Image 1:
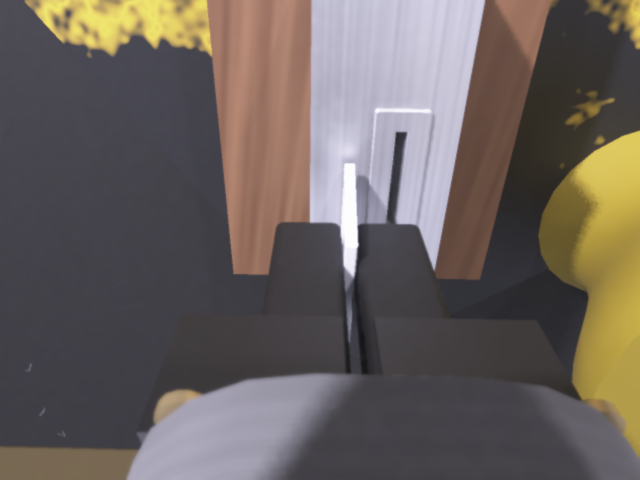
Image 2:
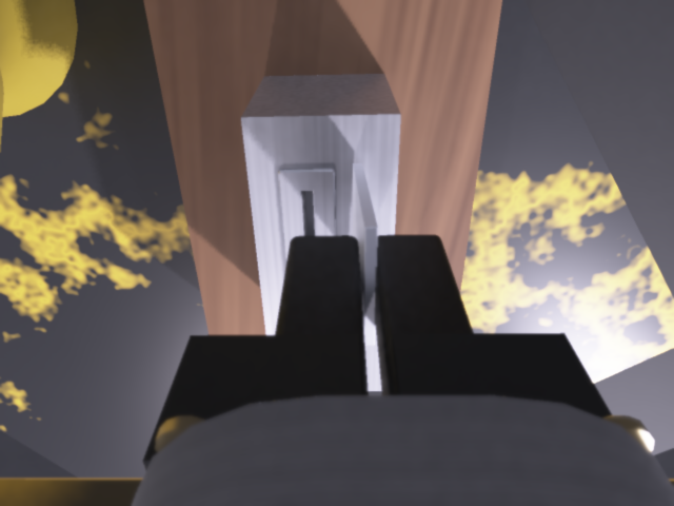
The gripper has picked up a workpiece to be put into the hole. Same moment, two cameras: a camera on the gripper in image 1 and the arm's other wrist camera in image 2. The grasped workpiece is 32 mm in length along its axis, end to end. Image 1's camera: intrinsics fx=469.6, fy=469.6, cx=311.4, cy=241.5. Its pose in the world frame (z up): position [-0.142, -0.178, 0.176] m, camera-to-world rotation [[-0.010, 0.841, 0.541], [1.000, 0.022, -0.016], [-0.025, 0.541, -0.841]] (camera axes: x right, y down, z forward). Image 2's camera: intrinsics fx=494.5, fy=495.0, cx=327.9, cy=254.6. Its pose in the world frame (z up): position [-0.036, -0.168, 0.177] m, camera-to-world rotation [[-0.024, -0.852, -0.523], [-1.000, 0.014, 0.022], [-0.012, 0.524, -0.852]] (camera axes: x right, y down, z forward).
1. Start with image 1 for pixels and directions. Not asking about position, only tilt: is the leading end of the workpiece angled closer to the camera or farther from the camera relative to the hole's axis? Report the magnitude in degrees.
closer, 2°
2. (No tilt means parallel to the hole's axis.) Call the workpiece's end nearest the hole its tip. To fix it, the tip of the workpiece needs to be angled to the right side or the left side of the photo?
It needs to be angled to the left side.
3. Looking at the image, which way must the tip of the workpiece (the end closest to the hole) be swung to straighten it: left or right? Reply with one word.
left
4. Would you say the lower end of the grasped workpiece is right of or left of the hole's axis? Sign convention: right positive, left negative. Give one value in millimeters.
-12.4
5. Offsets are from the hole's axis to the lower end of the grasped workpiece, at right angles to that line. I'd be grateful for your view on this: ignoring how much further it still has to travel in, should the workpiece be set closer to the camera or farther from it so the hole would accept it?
closer
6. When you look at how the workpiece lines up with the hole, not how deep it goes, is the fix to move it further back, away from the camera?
No
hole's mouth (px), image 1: (396, 183)
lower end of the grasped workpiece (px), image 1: (346, 208)
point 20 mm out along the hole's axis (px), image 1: (408, 226)
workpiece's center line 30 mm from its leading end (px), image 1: (347, 291)
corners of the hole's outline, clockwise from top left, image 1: (395, 132), (407, 132), (396, 227), (385, 227)
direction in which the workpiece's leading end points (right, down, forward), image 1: [0.06, -0.58, 0.81]
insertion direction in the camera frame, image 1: [0.02, -0.54, 0.84]
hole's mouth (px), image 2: (309, 238)
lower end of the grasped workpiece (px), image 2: (357, 214)
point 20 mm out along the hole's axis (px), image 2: (305, 288)
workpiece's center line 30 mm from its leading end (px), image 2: (369, 284)
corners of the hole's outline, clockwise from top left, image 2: (301, 191), (312, 191), (316, 281), (306, 281)
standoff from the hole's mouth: 0.7 mm
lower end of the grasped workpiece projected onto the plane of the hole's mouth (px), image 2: (356, 212)
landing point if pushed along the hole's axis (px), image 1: (346, 207)
